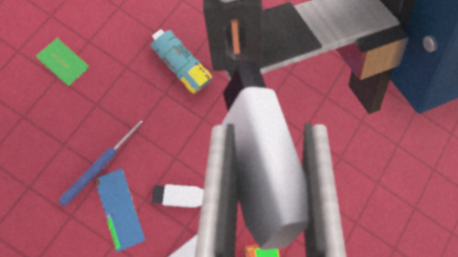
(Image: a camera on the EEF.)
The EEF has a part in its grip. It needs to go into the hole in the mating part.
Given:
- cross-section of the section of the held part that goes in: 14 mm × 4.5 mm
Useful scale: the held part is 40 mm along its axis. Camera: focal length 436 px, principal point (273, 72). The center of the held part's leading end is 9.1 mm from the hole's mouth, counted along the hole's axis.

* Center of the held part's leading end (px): (237, 80)
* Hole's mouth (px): (235, 40)
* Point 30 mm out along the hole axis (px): (240, 143)
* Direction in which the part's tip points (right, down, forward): [-0.28, -0.74, 0.61]
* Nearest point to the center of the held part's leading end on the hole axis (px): (237, 67)
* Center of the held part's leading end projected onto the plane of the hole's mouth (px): (236, 53)
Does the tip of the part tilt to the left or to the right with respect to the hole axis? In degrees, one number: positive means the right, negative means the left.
-11
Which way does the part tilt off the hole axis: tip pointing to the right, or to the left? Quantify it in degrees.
11 deg left
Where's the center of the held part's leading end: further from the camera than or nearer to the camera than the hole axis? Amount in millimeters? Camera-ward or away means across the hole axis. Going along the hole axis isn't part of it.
4.7 mm further
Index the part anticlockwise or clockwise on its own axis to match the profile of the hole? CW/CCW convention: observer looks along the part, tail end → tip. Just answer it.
Anticlockwise
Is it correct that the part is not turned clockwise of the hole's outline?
No
